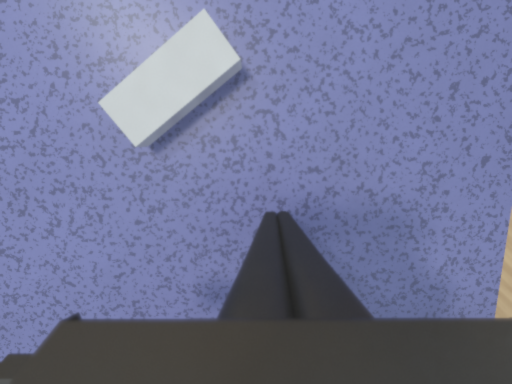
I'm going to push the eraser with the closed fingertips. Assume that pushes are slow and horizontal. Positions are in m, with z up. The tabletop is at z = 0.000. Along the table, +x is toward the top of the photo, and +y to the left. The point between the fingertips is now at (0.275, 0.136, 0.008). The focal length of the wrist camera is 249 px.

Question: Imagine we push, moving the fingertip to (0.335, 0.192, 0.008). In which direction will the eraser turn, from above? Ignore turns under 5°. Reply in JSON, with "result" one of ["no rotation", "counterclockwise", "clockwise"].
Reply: {"result": "clockwise"}

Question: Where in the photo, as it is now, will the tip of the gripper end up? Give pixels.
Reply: (153, 91)
